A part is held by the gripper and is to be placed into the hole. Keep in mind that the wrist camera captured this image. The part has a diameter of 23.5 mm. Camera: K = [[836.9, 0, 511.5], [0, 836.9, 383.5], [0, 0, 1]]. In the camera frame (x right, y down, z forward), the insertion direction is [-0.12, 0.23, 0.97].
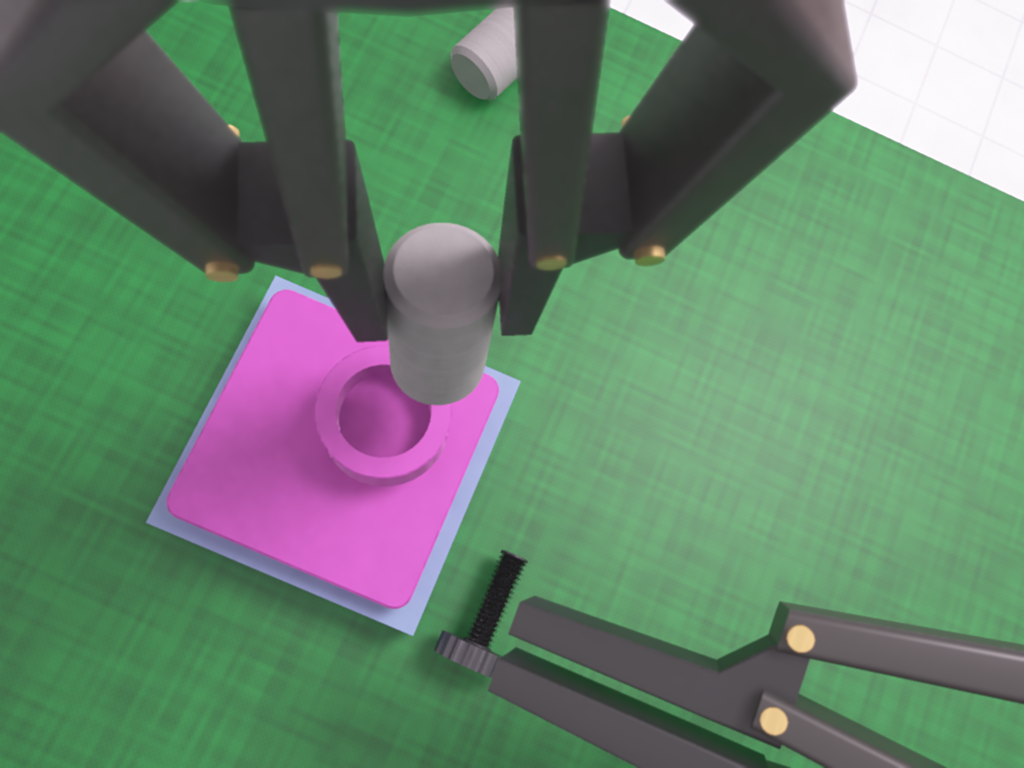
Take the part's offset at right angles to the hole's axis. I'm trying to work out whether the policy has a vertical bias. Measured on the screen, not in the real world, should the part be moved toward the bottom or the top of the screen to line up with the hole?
Bottom
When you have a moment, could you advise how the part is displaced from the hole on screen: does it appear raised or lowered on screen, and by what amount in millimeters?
Raised, 6.5 mm
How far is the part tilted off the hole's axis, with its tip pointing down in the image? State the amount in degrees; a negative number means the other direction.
+7.2
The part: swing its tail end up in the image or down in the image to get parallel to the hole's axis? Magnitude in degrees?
Down, 7.2°
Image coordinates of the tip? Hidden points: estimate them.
(437, 363)
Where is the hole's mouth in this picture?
(383, 410)
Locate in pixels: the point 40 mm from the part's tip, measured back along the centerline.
(442, 292)
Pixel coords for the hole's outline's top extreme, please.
(385, 364)
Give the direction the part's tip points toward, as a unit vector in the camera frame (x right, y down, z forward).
[-0.11, 0.35, 0.93]
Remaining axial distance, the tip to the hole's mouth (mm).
Unclear from nearly end-on: roughly 20 to 45 mm. A look from the side would settle it.
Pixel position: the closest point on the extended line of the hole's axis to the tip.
(380, 387)
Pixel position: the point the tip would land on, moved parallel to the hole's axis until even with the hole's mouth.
(434, 389)
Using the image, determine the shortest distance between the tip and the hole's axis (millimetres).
15.4 mm
